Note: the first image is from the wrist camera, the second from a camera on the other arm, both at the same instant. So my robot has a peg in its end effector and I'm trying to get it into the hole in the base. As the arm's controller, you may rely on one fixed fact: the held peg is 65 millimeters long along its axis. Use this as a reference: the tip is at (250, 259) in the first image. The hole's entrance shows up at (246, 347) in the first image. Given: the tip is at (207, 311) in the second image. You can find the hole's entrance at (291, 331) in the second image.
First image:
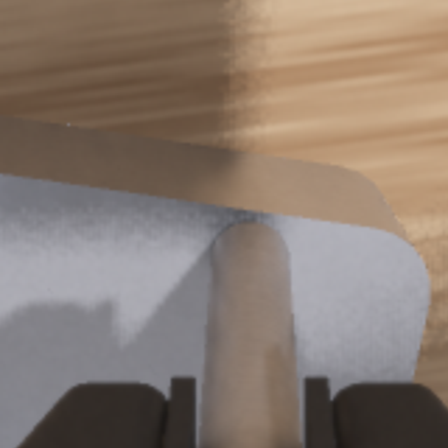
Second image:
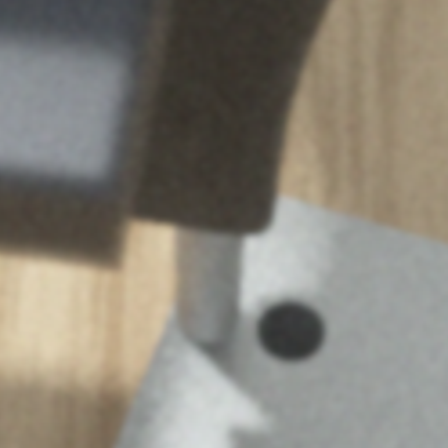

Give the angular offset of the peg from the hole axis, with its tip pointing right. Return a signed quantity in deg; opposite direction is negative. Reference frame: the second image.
0
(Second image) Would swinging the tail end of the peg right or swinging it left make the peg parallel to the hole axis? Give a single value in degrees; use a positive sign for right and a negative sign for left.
0
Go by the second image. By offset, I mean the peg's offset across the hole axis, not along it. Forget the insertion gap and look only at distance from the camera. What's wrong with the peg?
Too far from the camera.
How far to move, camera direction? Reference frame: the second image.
0.7 mm toward the camera.
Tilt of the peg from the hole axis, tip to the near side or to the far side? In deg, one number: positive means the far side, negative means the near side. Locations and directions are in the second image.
6
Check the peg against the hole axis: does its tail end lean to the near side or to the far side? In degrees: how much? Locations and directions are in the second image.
Near side, 6°
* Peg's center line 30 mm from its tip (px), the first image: (250, 392)
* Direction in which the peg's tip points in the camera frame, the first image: [0.00, -0.26, 0.97]
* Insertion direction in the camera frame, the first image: [-0.10, -0.26, 0.96]
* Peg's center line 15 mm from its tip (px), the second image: (209, 248)
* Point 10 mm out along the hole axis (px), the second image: (296, 282)
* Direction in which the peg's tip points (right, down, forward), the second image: [-0.02, 0.53, 0.85]
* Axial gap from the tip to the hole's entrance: 1.4 mm
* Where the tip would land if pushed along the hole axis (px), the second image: (207, 318)
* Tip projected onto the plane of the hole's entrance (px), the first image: (248, 254)
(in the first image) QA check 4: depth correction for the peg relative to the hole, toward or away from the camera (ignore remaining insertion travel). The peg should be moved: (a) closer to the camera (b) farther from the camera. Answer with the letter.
b
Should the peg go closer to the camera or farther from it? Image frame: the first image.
Farther
